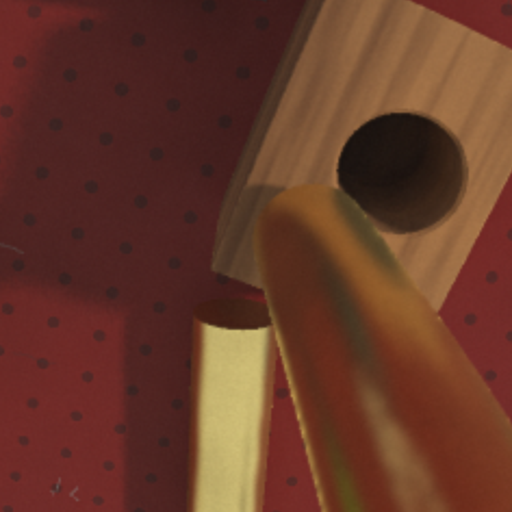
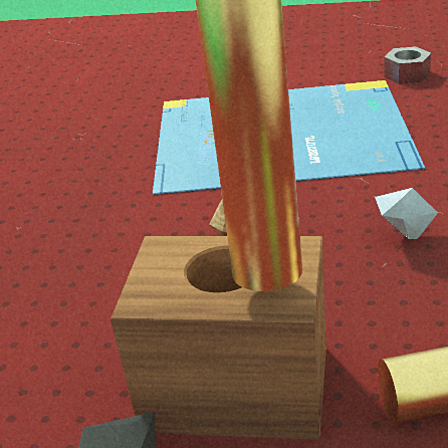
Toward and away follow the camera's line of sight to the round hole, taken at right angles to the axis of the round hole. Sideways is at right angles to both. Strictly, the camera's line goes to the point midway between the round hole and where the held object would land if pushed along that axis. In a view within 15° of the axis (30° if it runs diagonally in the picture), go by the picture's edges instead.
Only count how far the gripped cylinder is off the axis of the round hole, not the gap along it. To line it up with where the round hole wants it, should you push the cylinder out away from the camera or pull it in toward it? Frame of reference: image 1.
Pull in

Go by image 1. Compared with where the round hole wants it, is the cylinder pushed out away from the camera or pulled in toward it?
Pushed out

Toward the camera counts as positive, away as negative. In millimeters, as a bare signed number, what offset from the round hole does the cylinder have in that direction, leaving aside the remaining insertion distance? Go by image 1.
-3.7

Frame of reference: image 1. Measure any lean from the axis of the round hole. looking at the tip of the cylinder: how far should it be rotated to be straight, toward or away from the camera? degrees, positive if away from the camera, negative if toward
+2.4°

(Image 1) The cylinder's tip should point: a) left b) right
b

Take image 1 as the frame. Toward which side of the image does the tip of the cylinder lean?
Left

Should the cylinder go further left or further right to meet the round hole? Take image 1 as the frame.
right

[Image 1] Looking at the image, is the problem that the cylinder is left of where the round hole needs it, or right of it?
It's left of it.

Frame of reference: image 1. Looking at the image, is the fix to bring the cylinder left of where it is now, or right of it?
The fix is to bring it right.
